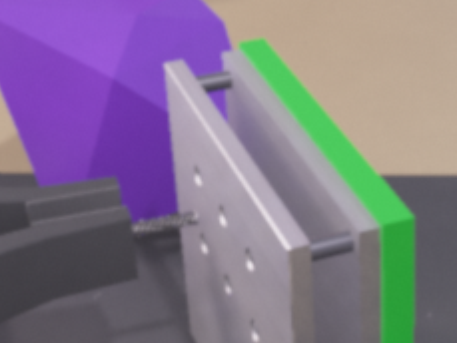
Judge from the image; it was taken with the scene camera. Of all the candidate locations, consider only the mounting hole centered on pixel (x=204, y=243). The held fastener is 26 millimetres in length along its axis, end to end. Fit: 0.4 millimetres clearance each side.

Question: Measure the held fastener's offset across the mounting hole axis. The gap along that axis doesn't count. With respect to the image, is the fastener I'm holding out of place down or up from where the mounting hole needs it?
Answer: up
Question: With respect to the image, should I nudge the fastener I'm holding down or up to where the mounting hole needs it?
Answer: down
